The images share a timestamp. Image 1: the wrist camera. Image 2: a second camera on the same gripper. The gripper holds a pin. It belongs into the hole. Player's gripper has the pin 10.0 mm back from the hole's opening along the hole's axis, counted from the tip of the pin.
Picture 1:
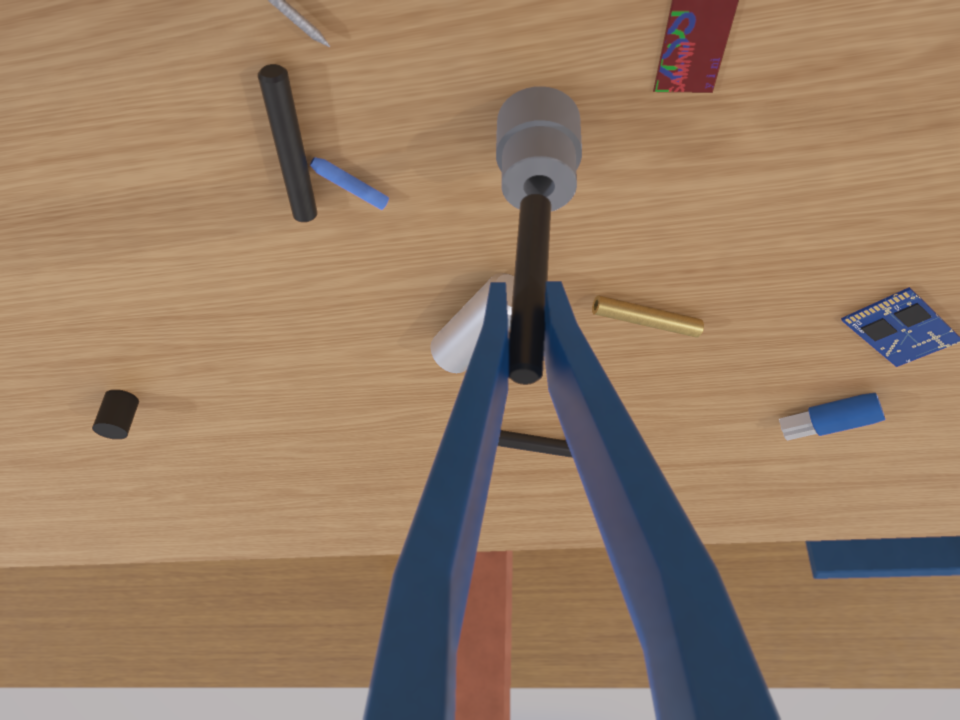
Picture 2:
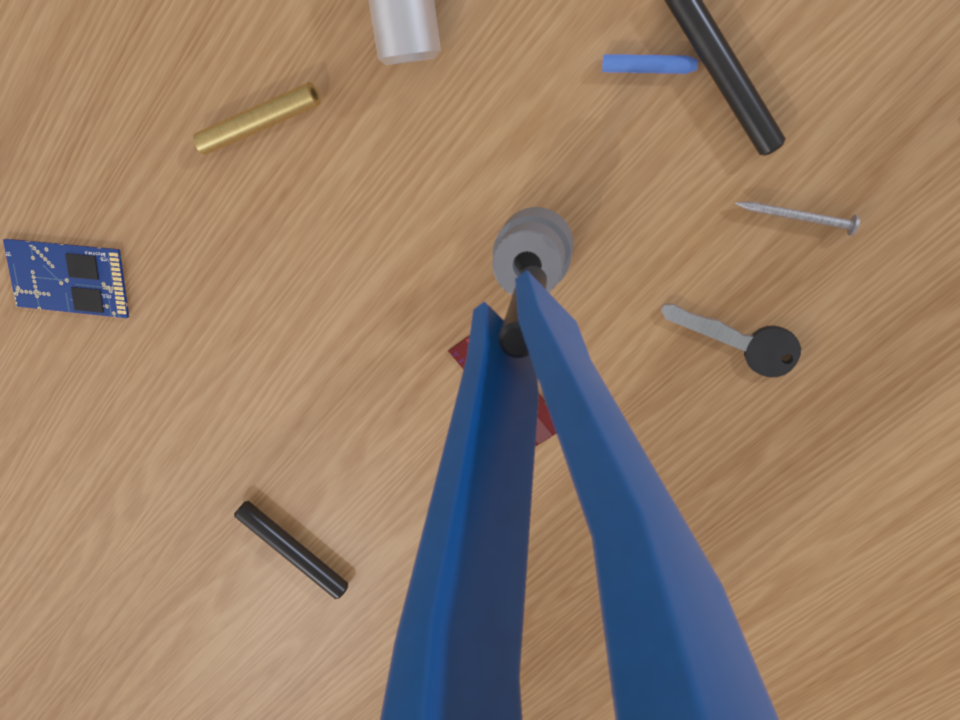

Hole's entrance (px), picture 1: (539, 186)
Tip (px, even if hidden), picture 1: (535, 202)
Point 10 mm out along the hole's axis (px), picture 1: (539, 210)
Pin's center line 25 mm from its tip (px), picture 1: (531, 268)
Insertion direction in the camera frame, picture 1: [0.04, -0.82, 0.57]
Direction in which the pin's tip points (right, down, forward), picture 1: [0.09, -0.82, 0.56]
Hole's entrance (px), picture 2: (527, 265)
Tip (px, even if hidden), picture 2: (532, 279)
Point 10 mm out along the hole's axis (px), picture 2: (523, 273)
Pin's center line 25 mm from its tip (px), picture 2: (527, 301)
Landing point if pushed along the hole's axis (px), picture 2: (535, 271)
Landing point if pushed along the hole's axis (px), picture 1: (535, 179)
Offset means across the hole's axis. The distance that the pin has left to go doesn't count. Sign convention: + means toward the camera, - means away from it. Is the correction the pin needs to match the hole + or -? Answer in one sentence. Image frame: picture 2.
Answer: The correction is +.
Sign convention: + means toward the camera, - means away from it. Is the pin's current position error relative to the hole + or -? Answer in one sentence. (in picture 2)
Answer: The error is -.
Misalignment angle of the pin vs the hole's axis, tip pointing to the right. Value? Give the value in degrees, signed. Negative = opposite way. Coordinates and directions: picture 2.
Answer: -2
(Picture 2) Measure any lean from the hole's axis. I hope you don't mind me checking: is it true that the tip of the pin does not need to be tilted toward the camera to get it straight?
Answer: No
